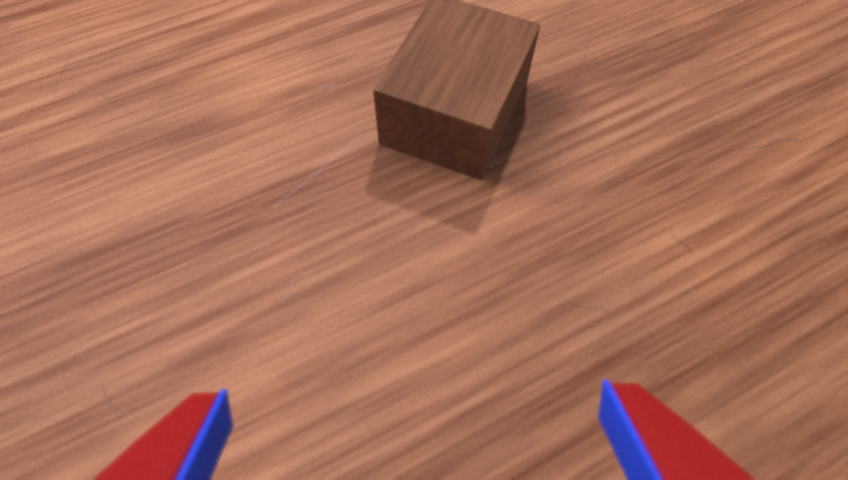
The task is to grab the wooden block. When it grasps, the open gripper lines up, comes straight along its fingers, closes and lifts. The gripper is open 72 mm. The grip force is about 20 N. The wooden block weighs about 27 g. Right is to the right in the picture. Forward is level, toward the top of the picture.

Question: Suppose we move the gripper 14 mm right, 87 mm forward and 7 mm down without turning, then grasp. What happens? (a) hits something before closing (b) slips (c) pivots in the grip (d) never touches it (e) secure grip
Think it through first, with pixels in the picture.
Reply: Open fingertips: (338, 94) and (596, 90)
Their height above the table: 33 mm
Way in: clear.
Between the pads: nothing. They close 4 mm to the side of it.
Answer: d
